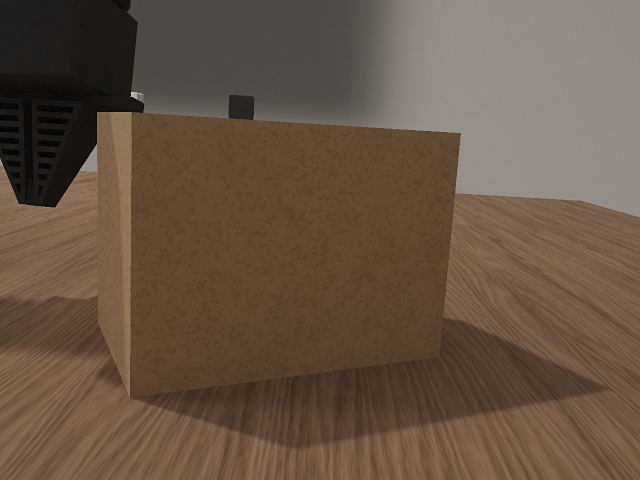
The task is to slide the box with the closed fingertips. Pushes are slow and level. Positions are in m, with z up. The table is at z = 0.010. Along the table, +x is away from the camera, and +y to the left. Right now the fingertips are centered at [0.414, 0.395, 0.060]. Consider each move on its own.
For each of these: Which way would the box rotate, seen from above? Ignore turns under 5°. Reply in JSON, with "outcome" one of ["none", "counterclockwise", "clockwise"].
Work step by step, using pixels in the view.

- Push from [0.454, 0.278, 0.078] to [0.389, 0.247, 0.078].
Center of mass: [267, 233]
Path: [266, 177] to [320, 191]
Looking along the push, its line passes 0.031 m left of the center of mass.
Pushing on the left turns it clockwise.
Answer: {"outcome": "clockwise"}

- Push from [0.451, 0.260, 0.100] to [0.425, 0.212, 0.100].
Center of mass: [267, 233]
Path: [299, 142] to [388, 149]
Looking along the push, its line passes 0.080 m left of the center of mass.
Pushing on the left turns it clockwise.
Answer: {"outcome": "clockwise"}
